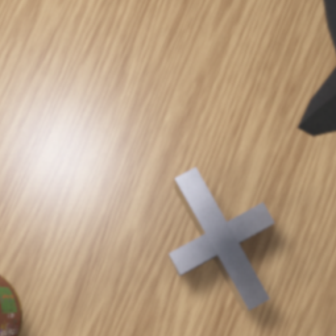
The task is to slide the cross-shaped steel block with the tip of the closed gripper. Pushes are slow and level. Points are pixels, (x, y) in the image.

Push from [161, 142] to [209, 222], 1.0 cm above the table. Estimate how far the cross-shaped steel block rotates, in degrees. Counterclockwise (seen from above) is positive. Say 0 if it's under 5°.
0
